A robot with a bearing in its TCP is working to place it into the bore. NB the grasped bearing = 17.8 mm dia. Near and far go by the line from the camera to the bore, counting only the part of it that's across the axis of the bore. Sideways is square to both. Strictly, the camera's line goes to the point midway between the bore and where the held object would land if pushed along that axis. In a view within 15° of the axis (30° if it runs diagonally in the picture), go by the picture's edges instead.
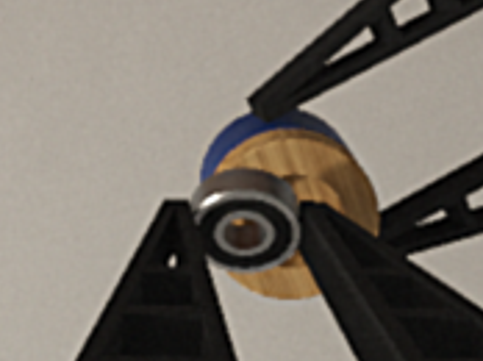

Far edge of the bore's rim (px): (308, 265)
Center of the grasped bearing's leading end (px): (243, 209)
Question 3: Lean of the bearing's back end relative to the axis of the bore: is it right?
No
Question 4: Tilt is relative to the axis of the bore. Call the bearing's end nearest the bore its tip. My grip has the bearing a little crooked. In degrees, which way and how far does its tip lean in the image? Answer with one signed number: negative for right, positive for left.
-11°
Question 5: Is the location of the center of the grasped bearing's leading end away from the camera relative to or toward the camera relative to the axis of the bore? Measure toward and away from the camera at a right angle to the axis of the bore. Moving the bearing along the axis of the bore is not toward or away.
Toward
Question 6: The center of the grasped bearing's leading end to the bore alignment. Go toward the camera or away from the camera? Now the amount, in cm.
Away, 1.20 cm
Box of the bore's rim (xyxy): [243, 174, 343, 268]
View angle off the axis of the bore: 23°
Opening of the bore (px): (293, 221)
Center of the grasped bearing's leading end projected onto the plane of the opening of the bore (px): (233, 175)
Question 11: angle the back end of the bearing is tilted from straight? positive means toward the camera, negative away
-19°
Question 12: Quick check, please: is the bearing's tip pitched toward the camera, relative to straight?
Yes
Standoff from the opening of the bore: 1.70 cm
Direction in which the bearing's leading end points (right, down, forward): [0.08, -0.58, 0.81]
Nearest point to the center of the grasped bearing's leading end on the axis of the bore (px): (309, 259)
